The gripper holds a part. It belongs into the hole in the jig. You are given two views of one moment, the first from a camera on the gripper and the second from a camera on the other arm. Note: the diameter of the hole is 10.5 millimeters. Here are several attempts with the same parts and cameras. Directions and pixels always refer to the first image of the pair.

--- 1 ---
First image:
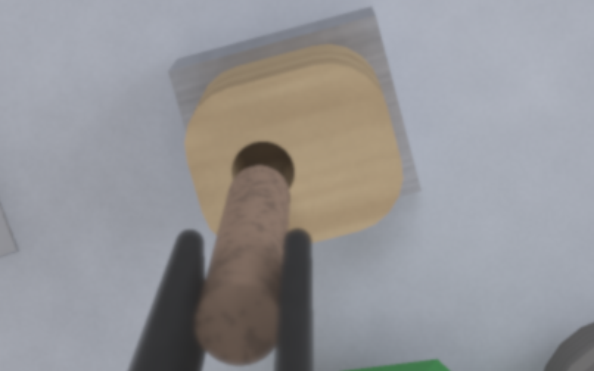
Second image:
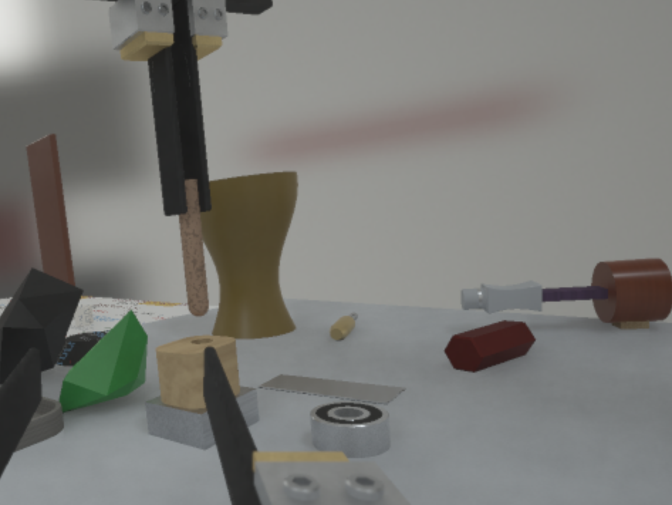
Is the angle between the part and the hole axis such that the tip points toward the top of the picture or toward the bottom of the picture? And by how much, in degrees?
0°

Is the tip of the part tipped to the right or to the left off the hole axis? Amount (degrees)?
0°

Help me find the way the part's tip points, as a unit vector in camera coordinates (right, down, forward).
[0.05, -0.20, 0.98]

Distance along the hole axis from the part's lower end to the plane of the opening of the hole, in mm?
11.6 mm

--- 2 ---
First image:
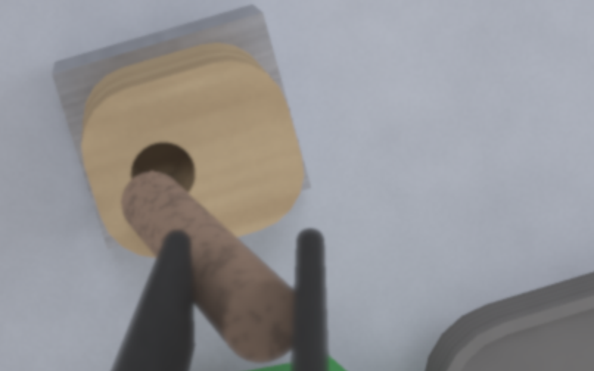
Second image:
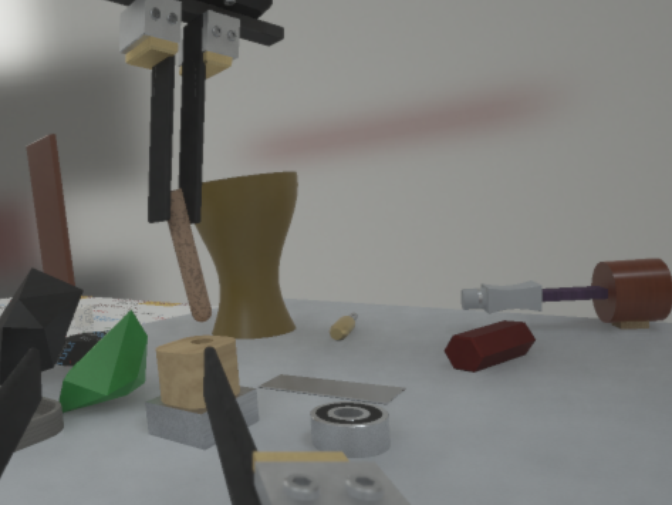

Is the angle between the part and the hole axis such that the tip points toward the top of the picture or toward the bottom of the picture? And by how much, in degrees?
0°

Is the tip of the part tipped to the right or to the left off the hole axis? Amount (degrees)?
Left, 10°

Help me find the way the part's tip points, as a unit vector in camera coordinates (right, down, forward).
[-0.29, -0.18, 0.94]

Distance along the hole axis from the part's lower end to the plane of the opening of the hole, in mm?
8.6 mm

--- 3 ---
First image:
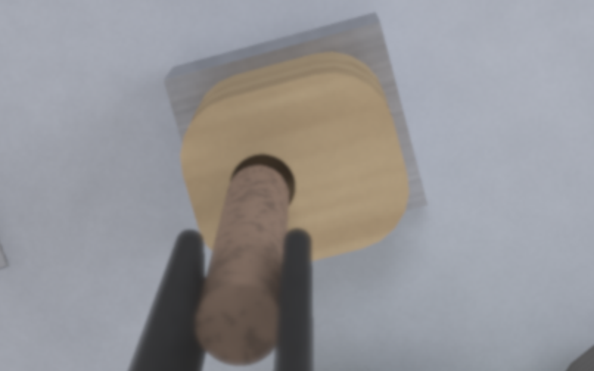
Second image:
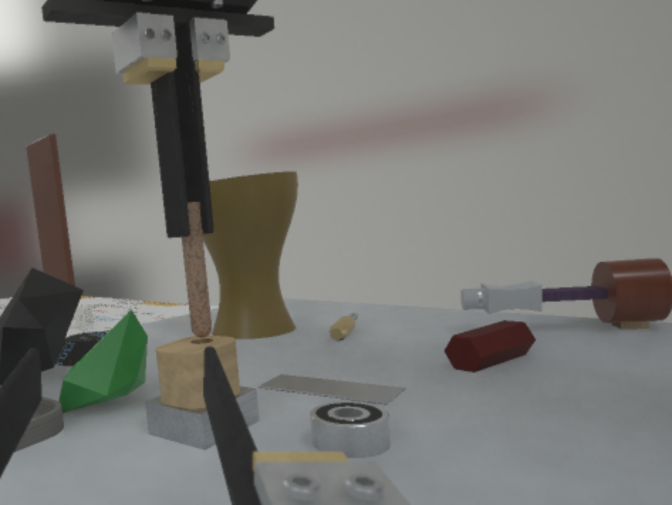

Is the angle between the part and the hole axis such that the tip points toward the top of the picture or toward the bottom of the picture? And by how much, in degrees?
0°

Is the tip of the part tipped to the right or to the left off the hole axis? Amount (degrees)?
0°

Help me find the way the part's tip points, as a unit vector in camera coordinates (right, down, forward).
[0.04, -0.20, 0.98]

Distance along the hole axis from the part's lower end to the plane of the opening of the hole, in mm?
1.8 mm
